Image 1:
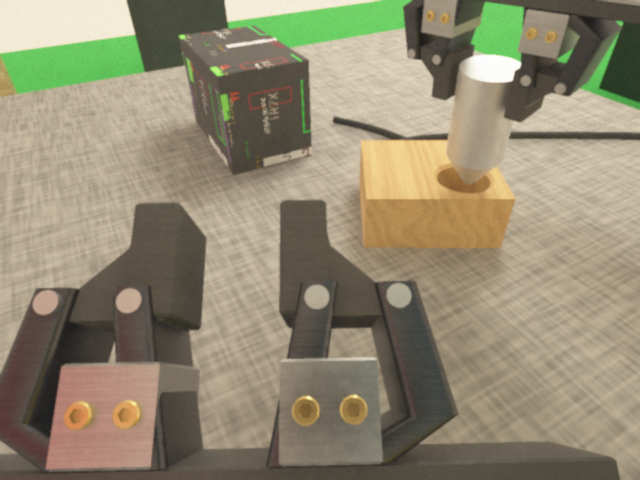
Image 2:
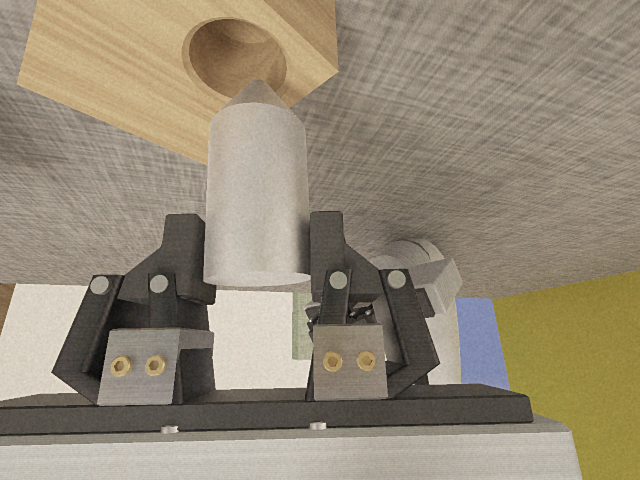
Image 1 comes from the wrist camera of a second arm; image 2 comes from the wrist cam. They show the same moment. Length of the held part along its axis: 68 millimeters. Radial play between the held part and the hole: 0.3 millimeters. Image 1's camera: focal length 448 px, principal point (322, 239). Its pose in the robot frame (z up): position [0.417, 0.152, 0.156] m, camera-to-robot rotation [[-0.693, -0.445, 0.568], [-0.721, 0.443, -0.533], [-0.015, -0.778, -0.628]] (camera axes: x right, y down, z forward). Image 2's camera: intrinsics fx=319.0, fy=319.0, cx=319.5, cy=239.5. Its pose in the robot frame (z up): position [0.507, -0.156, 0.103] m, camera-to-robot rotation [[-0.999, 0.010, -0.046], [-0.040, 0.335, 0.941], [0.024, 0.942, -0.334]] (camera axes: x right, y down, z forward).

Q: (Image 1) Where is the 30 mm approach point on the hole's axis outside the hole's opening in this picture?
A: (473, 131)

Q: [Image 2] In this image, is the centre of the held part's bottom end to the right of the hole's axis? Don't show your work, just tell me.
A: yes

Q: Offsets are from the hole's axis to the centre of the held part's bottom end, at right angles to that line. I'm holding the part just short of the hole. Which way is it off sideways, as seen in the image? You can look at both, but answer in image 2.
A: Right.

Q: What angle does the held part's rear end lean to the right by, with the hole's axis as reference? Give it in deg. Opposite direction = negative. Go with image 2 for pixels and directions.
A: 3

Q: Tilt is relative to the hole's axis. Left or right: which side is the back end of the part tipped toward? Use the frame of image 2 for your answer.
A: Right

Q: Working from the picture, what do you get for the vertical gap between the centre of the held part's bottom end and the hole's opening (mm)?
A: 2 mm

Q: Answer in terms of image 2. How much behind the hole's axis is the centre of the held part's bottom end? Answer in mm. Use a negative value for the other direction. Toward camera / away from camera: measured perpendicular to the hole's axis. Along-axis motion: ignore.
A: 4

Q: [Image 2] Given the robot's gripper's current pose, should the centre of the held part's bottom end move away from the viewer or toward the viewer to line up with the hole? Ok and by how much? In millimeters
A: toward, 4 mm

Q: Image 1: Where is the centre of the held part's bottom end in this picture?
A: (468, 180)

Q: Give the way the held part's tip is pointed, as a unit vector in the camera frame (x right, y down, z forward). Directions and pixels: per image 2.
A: [-0.05, -0.97, 0.25]

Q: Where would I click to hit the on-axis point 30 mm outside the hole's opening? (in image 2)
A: (233, 144)

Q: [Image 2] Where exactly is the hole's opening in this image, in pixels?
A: (239, 69)

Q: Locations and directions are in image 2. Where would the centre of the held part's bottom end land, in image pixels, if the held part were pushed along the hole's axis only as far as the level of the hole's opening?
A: (258, 81)

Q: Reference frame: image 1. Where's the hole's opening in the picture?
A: (464, 177)

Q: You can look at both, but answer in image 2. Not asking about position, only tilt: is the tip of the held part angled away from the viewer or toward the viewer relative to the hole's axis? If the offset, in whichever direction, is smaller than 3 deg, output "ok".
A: toward

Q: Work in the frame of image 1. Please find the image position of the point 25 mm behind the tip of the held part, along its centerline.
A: (476, 144)

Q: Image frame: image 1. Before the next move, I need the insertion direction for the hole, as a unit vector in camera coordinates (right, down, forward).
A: [0.01, 0.78, 0.63]

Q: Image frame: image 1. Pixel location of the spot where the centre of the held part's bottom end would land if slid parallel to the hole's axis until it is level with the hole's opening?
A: (468, 183)

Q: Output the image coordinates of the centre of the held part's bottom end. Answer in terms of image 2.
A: (258, 86)

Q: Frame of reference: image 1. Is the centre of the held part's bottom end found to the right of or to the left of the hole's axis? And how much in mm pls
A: right, 3 mm
